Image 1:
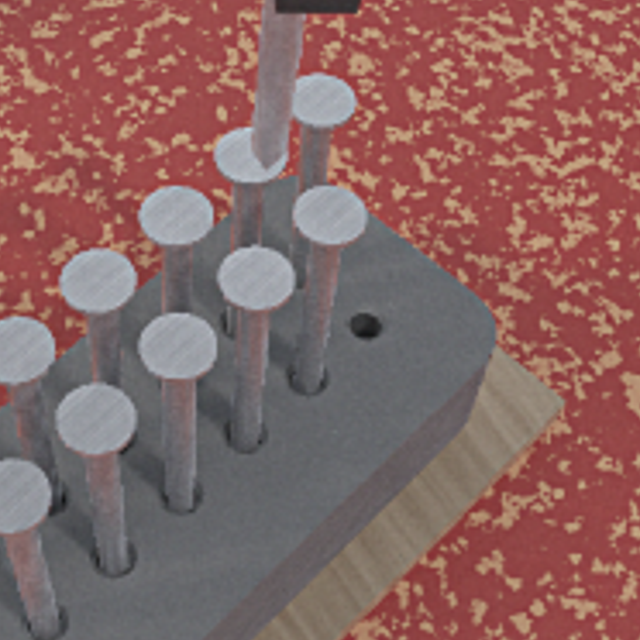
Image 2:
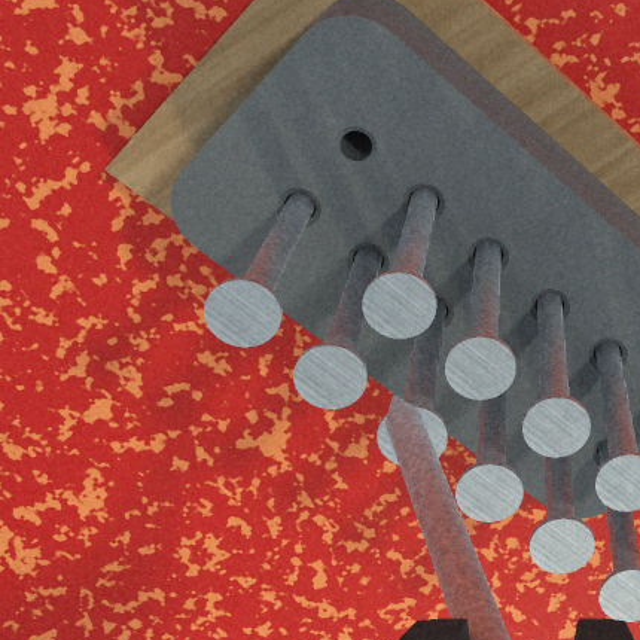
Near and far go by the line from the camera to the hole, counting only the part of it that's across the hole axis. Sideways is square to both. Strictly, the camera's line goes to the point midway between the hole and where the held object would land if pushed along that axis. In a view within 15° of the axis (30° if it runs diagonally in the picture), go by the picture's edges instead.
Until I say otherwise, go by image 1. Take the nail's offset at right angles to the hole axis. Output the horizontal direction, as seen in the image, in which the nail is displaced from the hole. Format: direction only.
left
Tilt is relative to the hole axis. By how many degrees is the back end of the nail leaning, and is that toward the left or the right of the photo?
1.9°, toward the right.
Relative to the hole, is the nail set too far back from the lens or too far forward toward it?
Too far forward toward the lens, 12.1 mm.
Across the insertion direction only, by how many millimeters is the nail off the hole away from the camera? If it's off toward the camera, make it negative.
-12.1 mm
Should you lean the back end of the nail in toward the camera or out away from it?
away
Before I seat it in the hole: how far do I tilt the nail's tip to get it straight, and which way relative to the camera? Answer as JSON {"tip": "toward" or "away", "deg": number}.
{"tip": "toward", "deg": 14.4}
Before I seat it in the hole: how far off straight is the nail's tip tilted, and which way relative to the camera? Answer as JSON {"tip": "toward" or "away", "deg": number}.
{"tip": "away", "deg": 14.4}
